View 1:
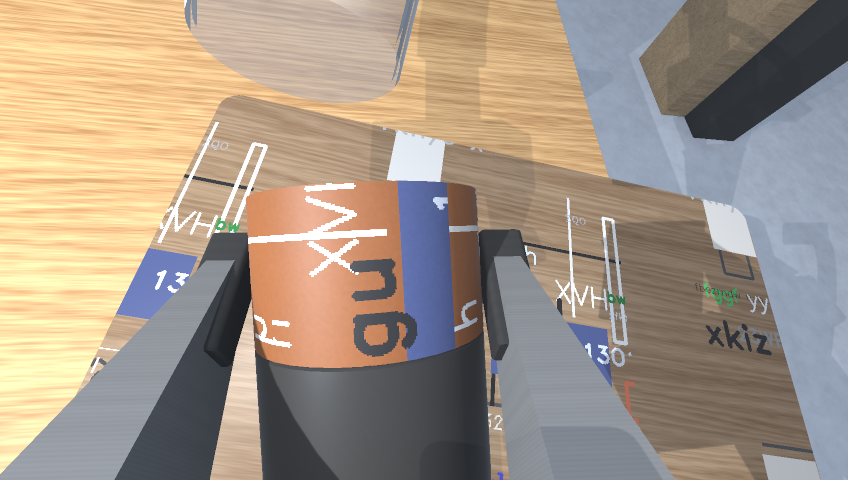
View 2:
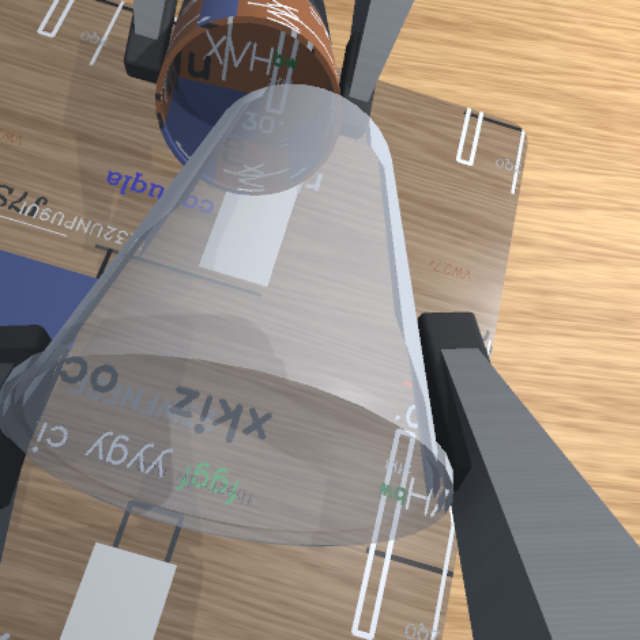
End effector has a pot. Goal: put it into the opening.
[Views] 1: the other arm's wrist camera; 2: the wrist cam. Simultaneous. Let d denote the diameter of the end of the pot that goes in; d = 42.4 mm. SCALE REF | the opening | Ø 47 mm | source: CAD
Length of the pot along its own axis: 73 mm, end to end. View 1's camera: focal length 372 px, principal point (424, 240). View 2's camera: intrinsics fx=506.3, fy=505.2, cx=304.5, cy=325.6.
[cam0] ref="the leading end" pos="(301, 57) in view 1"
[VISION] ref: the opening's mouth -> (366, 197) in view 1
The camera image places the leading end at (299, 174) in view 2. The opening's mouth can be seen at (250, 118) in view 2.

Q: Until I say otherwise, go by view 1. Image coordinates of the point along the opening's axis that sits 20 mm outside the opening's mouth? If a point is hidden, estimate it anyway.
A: (361, 109)
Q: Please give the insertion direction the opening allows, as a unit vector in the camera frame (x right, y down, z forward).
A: [0.05, 1.00, 0.01]
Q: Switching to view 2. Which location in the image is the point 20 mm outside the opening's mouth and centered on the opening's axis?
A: (247, 159)
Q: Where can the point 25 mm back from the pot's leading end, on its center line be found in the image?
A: (281, 249)
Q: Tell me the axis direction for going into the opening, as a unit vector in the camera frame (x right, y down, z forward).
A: [-0.04, -0.77, 0.64]
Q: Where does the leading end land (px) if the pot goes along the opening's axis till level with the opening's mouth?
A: (295, 111)
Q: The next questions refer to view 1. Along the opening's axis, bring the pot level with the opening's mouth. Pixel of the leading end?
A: (310, 197)
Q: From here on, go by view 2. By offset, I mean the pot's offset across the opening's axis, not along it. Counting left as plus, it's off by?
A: -12 mm
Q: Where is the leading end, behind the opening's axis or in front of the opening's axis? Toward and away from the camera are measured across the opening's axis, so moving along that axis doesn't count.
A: in front
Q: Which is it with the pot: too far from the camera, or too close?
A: Too close to the camera, 2 mm.
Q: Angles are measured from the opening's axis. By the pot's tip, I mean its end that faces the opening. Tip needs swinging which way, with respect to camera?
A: Away from the camera.
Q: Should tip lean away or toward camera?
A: away
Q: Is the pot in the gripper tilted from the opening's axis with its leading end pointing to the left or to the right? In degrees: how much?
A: 10° right
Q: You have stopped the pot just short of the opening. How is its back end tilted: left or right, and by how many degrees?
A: Left, 10°
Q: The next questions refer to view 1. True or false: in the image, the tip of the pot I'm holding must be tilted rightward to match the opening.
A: True
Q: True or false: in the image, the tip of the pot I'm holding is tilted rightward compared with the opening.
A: False
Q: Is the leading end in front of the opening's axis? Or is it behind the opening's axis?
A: in front
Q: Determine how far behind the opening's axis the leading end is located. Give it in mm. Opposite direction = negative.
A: -3
